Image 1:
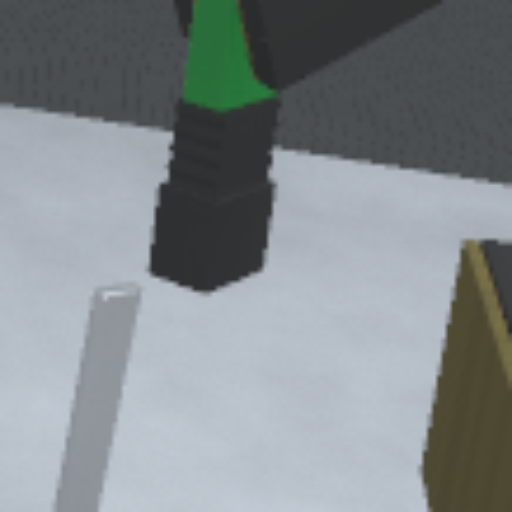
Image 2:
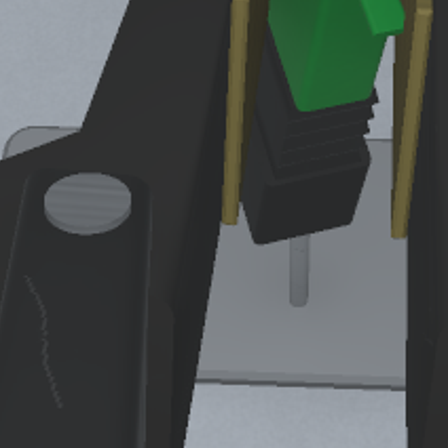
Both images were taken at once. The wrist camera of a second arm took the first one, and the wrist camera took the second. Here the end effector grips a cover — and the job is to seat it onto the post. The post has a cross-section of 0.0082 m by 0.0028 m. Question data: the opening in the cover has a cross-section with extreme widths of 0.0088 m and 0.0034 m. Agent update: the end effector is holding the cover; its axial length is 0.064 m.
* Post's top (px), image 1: (118, 287)
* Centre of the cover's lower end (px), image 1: (206, 272)
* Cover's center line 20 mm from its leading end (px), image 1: (223, 146)
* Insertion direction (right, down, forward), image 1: [-0.16, 0.87, 0.47]
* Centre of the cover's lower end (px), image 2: (283, 168)
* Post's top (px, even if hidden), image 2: (302, 54)
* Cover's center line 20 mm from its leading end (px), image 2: (303, 75)
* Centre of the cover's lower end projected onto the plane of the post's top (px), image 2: (283, 173)
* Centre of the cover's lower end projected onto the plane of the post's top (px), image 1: (204, 280)
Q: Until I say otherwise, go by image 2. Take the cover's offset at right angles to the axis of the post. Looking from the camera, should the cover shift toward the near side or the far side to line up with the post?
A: Far side
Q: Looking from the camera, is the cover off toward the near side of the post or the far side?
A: Near side
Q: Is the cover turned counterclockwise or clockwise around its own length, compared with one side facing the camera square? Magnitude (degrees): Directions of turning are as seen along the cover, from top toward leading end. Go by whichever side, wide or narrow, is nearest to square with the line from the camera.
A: 27 deg counterclockwise
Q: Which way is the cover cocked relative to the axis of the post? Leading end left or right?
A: Left
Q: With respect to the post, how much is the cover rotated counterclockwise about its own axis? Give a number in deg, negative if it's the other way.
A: 19
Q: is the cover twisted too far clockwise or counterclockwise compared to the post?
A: counterclockwise
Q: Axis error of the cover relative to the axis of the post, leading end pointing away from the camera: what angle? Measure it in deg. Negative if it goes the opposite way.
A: 0
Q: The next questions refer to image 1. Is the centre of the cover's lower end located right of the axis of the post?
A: Yes
